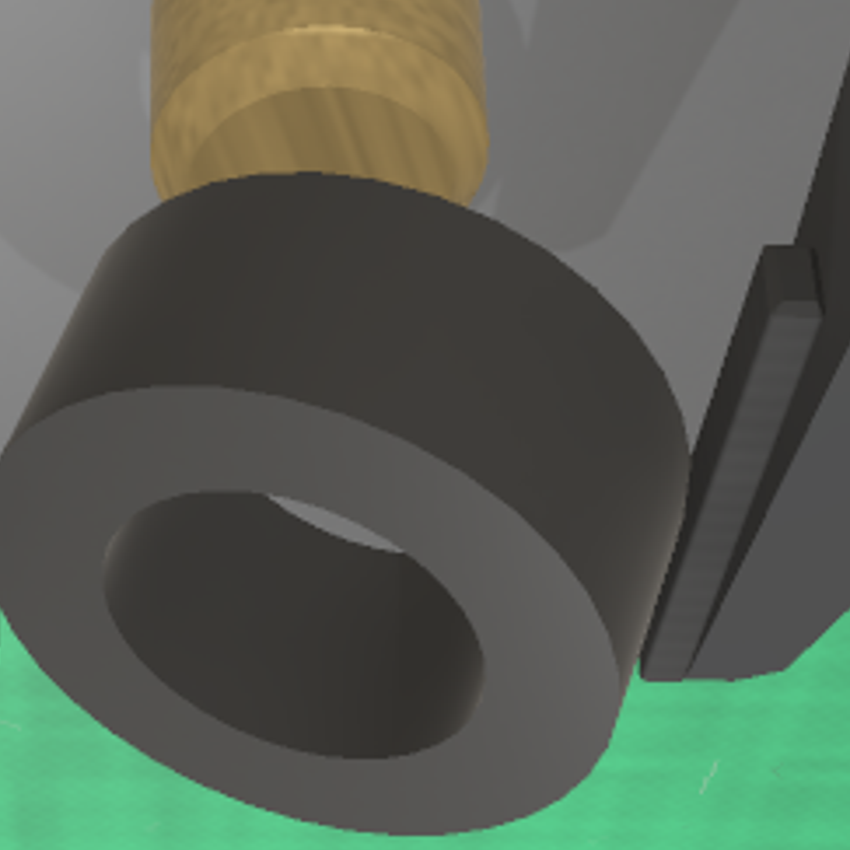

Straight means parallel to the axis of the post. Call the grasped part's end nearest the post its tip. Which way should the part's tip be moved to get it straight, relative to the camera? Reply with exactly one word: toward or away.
toward

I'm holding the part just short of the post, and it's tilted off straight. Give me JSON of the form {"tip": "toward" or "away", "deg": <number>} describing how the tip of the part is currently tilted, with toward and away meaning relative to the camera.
{"tip": "away", "deg": 4}

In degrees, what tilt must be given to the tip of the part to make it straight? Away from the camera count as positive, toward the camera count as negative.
-4°

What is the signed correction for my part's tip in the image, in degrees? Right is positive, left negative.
-19°

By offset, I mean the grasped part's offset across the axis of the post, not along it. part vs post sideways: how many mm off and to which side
2.6 mm, right

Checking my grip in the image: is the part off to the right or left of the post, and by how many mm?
Right, 2.6 mm

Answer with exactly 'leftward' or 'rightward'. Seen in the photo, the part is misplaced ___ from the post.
rightward

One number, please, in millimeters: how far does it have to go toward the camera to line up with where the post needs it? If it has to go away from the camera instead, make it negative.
+2.8 mm
